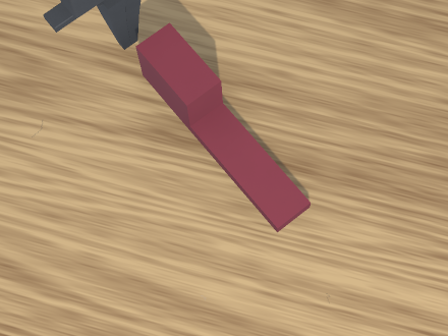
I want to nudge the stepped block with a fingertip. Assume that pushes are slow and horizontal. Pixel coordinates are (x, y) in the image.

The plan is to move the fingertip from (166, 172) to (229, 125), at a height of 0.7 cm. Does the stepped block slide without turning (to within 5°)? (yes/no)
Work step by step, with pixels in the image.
In the image, it goes mostly right.
The center of mass is at (198, 101). Projected to the push's height, it's at (199, 107).
The push's line passes below the center of mass.
Pushing right, below the center of mass, turns it counterclockwise.
Answer: no
